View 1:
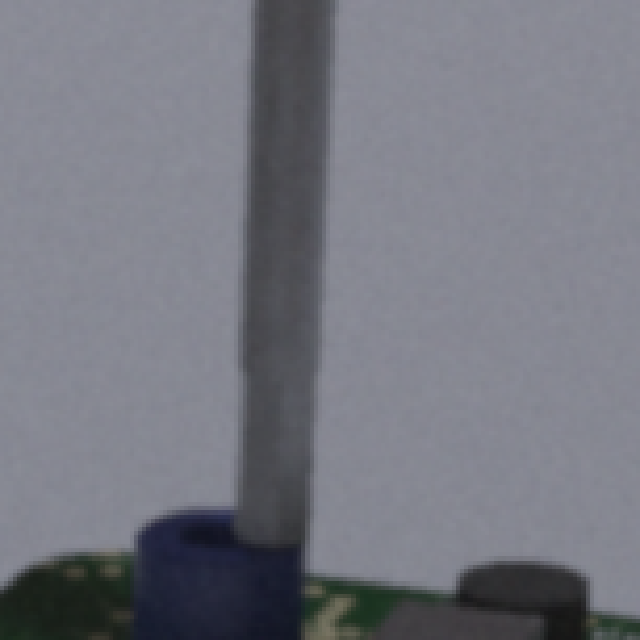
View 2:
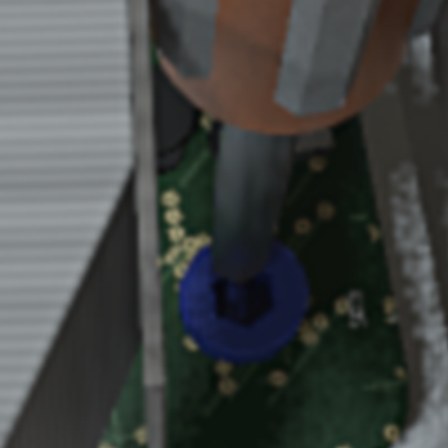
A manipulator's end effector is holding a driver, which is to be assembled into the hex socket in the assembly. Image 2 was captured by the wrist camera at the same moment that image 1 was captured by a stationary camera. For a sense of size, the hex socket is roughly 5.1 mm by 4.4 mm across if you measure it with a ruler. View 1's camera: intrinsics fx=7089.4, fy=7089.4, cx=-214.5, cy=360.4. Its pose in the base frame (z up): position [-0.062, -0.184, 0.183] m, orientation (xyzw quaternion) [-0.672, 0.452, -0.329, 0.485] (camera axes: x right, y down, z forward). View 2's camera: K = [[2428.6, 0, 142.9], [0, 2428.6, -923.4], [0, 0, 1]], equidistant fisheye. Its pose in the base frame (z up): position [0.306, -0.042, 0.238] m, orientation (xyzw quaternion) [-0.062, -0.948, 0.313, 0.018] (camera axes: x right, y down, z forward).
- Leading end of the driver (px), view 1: (271, 537)
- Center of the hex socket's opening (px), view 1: (221, 534)
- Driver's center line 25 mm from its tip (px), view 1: (289, 109)
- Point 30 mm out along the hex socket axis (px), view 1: (234, 18)
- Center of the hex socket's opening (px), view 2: (244, 293)
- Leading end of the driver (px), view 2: (237, 256)
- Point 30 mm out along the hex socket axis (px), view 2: (260, 231)
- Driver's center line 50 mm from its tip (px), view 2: (262, 115)
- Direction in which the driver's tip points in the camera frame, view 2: [0.01, 0.61, 0.80]
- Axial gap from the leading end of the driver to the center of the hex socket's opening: 0.2 mm
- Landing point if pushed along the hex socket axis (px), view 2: (237, 256)
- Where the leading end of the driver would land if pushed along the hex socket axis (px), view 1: (271, 540)
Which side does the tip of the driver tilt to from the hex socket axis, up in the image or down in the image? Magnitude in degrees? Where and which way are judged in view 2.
Down, 1 deg
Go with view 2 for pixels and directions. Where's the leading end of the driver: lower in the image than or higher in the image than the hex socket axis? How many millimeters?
Higher, 2.9 mm
